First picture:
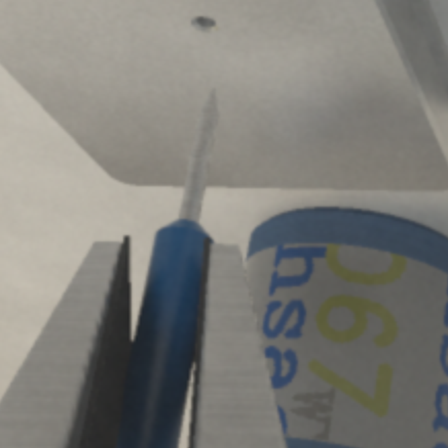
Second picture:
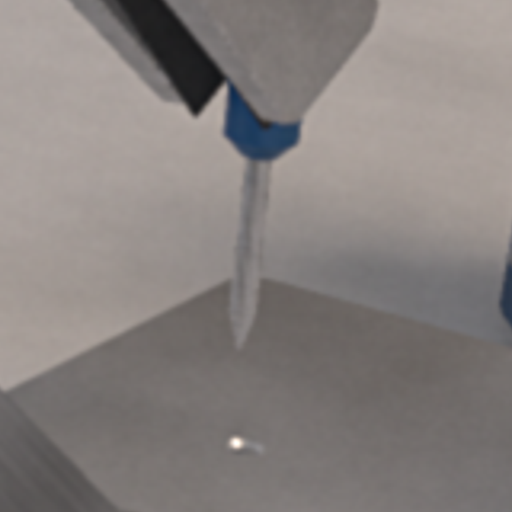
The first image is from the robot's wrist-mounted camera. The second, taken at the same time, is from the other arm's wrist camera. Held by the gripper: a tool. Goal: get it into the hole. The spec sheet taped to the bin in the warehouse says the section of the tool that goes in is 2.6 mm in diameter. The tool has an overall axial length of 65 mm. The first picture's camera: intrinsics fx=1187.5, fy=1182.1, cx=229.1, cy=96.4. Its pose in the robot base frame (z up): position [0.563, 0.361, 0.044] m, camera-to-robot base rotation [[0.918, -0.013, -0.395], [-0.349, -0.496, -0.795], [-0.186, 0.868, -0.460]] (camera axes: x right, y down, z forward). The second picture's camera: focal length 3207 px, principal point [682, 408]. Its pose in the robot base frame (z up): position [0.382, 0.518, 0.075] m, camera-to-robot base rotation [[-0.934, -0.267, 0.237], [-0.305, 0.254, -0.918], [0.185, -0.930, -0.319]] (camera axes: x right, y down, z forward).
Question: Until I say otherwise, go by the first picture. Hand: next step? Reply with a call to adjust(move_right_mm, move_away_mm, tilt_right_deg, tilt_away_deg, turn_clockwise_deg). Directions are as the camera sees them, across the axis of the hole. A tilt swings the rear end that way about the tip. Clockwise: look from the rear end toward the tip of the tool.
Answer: adjust(-3.1, 0.2, -1, 2, 0)
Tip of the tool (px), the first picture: [214, 88]
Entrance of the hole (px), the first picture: [204, 24]
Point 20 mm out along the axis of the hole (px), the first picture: [174, 155]
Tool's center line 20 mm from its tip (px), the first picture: [187, 226]
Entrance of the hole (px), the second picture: [245, 447]
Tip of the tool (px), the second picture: [238, 348]
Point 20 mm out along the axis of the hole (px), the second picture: [274, 256]
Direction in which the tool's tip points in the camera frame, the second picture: [-0.15, 0.93, 0.32]
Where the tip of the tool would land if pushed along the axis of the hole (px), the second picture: [225, 436]
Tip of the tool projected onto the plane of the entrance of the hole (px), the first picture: [227, 29]
